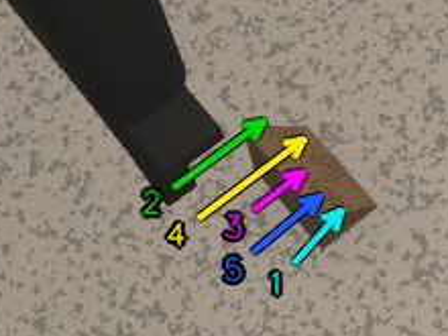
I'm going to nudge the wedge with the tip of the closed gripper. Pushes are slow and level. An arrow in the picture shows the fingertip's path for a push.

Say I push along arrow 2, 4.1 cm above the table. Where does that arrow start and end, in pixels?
From [175, 186] to [263, 121]

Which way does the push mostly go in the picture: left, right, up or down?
right

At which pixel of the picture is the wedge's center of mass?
[306, 182]

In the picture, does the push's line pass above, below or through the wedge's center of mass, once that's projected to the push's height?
Above it

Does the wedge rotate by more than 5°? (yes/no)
yes
